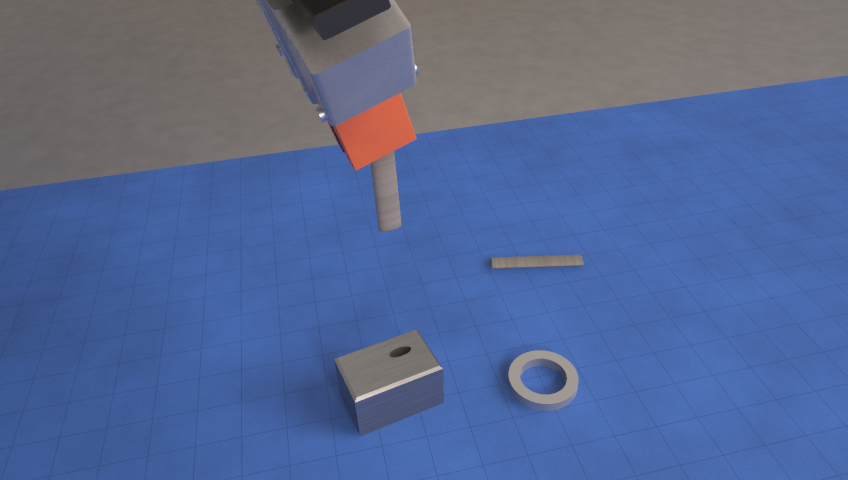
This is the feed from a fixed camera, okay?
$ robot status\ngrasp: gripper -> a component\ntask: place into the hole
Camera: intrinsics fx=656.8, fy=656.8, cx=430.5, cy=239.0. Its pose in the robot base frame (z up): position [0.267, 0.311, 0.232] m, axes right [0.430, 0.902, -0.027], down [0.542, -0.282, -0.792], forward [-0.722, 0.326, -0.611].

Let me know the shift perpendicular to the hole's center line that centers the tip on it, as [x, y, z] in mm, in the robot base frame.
[0.0, -0.1, 0.0]
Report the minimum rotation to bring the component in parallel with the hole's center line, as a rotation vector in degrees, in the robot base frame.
[1, 6, 0]
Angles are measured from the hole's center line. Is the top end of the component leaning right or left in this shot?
Left.
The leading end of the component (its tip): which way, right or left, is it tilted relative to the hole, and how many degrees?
Right, 2°
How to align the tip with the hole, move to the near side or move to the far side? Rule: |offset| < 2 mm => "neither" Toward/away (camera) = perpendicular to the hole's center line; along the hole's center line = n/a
neither
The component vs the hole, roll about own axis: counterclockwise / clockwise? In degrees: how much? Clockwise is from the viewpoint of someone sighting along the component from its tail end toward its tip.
1° clockwise
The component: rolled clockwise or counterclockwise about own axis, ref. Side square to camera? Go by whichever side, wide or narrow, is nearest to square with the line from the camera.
counterclockwise
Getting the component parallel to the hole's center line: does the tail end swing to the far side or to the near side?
near side
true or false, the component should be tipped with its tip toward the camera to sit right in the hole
false
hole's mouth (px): (400, 351)
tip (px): (390, 228)
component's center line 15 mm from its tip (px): (386, 192)
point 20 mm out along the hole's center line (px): (397, 318)
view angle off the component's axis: 59°
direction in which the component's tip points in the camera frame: [0.06, 0.85, 0.53]
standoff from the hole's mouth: 65.2 mm
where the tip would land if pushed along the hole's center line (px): (400, 351)
